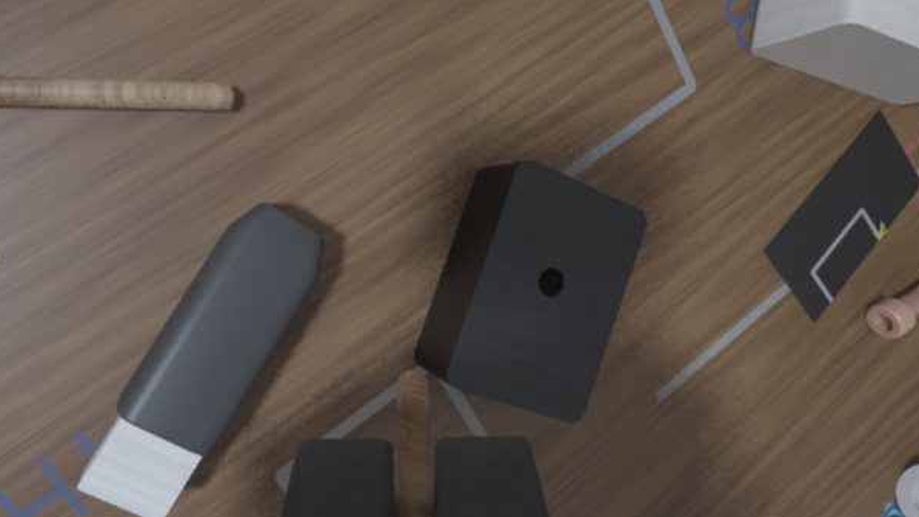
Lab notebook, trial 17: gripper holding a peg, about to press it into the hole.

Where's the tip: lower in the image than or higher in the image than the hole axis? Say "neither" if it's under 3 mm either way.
Lower
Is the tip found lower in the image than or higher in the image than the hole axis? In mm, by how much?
23 mm lower
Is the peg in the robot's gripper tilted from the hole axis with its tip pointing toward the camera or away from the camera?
Away
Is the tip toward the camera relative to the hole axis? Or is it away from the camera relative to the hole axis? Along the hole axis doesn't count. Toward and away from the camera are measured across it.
Toward
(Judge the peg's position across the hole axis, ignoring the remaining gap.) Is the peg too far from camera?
No
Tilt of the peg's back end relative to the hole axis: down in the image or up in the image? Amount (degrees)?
24.7 degrees down
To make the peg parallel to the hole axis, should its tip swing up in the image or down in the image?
Down
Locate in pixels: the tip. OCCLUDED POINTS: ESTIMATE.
[412, 381]
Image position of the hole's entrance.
[551, 282]
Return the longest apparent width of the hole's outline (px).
30
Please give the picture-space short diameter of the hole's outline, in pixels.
25
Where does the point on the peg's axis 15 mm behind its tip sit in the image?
[413, 446]
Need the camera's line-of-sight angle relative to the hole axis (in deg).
32.1
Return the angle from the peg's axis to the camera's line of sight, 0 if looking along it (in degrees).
33.6
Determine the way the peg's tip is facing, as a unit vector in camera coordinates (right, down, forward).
[-0.01, -0.40, 0.92]
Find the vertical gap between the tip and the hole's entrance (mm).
10
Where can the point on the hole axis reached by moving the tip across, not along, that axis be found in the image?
[585, 288]
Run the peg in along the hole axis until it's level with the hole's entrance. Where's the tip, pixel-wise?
[391, 366]
